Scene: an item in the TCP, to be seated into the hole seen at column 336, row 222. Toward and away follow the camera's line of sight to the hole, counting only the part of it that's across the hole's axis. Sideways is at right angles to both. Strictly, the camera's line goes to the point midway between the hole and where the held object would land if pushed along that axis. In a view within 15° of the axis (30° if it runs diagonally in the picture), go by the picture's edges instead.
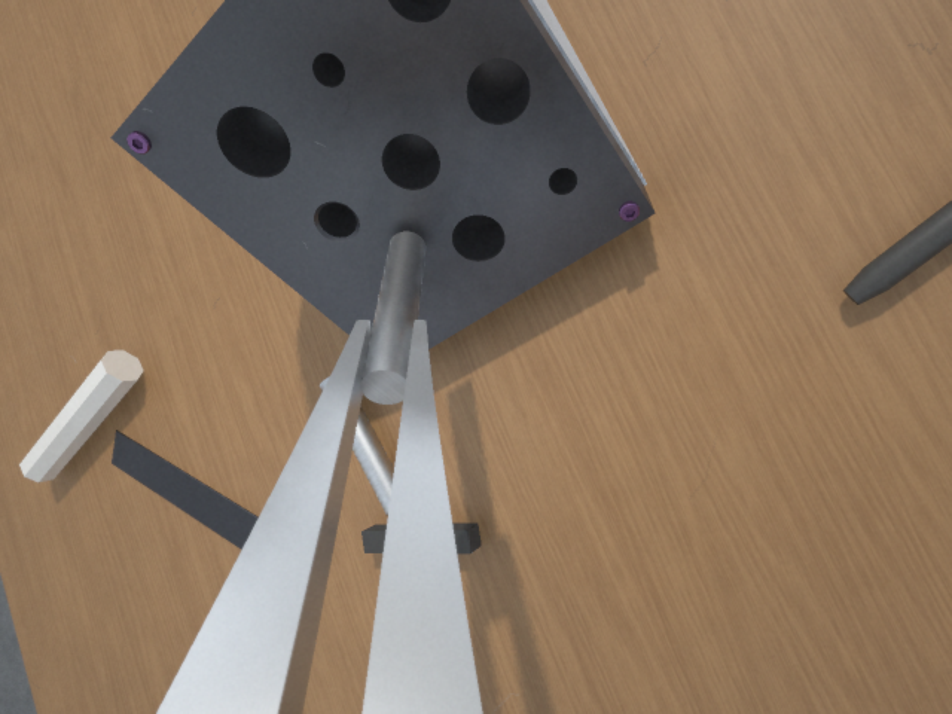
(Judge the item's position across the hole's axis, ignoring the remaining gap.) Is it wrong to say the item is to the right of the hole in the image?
No
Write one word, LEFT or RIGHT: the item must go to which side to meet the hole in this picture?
LEFT
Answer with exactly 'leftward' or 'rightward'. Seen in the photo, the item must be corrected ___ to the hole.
leftward
